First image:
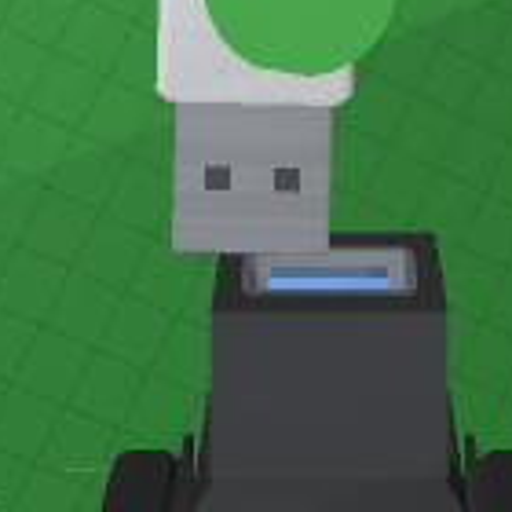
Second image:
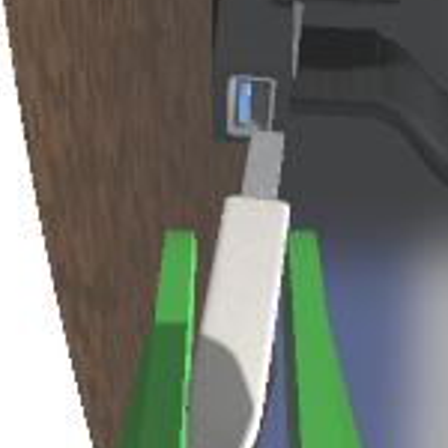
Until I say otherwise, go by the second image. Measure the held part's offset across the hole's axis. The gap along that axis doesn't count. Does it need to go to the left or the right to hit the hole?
left
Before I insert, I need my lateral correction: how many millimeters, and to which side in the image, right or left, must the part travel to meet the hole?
2.6 mm, left
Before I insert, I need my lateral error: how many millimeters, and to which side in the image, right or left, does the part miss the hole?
2.6 mm, right
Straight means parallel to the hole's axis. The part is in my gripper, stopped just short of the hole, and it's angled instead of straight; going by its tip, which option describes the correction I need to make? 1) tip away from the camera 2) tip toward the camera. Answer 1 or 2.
2
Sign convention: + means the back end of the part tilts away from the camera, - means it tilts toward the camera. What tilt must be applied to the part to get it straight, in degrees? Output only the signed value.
+1.6
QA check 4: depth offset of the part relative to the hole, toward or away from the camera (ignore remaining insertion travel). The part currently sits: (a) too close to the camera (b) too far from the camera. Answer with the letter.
b
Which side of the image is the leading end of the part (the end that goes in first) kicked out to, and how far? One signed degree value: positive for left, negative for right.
-4.1°
